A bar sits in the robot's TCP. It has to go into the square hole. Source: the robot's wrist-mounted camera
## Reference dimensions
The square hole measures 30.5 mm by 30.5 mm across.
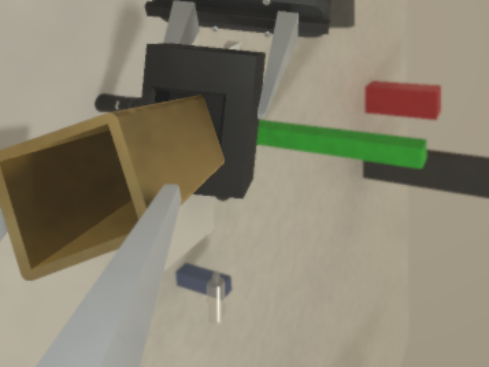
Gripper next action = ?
Swing the bar's rear end 5° down in the image, pivoting on its tip. Twist it 25° clockwise, as seen from its rear end. Move the bar 4 mm left and 1 mm up in the image. Then guide it straight in.

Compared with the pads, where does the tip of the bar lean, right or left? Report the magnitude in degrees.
Left, 4°

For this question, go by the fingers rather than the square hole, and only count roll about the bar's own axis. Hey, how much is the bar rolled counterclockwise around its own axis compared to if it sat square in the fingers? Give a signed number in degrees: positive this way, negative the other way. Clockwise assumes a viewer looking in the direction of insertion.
19
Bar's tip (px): (178, 141)
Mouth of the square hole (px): (185, 127)
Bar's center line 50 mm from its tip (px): (120, 170)
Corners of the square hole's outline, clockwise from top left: (154, 90), (222, 96), (215, 163), (147, 157)
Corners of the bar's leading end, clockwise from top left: (130, 118), (202, 93), (226, 163), (153, 189)
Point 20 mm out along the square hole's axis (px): (168, 138)
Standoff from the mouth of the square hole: 19 mm
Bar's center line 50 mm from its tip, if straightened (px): (116, 185)
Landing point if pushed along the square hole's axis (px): (193, 130)
